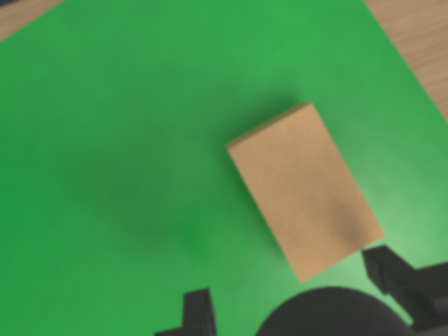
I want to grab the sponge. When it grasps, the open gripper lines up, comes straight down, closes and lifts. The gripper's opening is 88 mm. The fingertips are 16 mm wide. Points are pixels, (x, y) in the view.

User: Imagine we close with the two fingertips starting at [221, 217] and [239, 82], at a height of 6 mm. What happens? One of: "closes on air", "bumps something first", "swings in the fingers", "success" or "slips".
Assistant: slips
